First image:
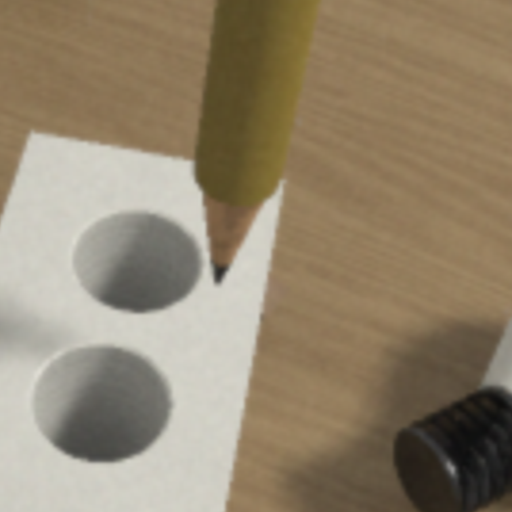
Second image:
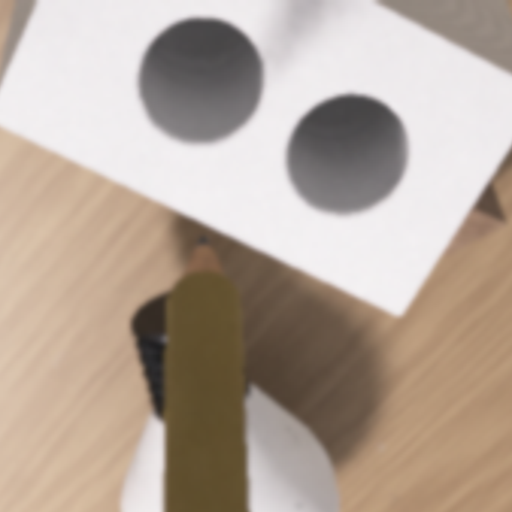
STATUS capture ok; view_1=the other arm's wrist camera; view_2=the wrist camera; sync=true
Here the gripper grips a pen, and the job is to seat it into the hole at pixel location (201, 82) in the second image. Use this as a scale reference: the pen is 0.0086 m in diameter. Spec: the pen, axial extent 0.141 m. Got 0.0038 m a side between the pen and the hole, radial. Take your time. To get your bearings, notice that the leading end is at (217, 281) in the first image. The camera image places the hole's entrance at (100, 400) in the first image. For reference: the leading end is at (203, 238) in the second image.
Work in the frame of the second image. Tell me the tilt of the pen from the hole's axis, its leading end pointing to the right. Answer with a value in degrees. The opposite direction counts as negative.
0
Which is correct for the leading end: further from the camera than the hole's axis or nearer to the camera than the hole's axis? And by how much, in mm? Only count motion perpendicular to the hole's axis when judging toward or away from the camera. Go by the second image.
12.3 mm further
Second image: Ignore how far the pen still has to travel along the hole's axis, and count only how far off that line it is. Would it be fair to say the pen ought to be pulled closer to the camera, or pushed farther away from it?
pulled
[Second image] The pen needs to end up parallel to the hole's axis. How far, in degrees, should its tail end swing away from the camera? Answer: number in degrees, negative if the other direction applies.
0
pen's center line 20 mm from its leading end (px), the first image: (240, 156)
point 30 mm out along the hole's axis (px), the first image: (111, 240)
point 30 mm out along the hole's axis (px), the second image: (202, 178)
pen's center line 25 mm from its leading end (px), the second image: (204, 335)
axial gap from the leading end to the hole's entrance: 19.2 mm
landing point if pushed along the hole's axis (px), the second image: (202, 175)
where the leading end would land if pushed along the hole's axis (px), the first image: (200, 377)
